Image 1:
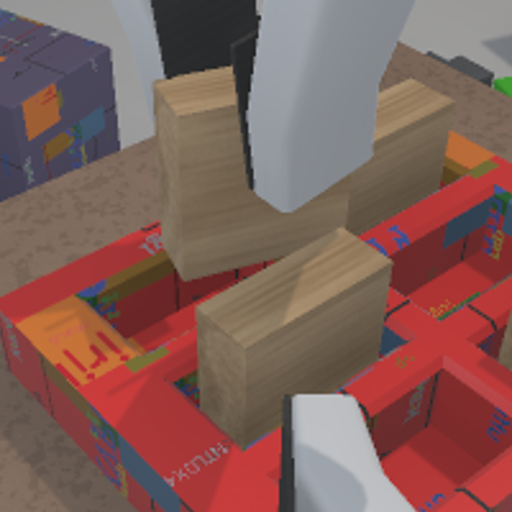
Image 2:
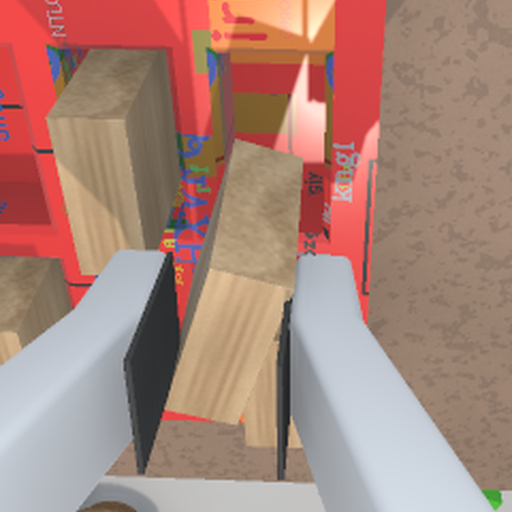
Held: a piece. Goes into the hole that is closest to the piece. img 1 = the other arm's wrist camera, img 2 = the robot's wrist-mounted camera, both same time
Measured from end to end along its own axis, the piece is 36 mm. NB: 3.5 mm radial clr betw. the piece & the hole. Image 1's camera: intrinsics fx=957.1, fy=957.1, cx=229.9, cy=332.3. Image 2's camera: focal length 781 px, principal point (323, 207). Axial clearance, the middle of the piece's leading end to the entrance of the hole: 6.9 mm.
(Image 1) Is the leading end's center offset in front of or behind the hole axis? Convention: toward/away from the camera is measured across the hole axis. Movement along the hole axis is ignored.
behind
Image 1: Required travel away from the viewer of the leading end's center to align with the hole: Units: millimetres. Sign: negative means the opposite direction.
-2.8
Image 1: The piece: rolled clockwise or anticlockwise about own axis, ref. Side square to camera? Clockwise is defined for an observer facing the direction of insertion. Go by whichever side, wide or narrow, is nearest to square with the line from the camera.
anticlockwise
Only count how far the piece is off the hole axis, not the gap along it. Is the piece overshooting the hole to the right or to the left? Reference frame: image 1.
right
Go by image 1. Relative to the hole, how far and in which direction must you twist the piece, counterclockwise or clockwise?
Twist it 18° counterclockwise.
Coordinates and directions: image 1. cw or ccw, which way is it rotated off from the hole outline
cw
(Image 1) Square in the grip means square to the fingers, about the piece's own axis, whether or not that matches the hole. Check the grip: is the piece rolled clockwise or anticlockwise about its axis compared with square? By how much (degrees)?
clockwise, 18°
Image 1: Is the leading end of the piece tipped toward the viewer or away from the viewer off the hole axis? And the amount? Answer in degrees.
toward, 2°
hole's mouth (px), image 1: (196, 277)
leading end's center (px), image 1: (253, 242)
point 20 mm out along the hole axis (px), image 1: (193, 199)
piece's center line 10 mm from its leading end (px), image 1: (254, 202)
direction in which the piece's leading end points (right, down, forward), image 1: [0.00, 0.74, 0.68]
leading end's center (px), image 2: (245, 217)
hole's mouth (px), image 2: (273, 153)
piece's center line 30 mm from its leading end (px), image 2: (228, 325)
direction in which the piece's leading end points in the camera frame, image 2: [0.02, -0.61, 0.80]
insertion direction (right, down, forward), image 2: [0.03, -0.59, 0.81]
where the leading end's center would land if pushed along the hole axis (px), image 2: (249, 197)
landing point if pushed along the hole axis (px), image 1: (252, 268)
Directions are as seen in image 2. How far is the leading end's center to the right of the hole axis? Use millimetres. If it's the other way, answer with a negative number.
-3.2
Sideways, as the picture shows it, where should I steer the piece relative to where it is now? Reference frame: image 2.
Further right
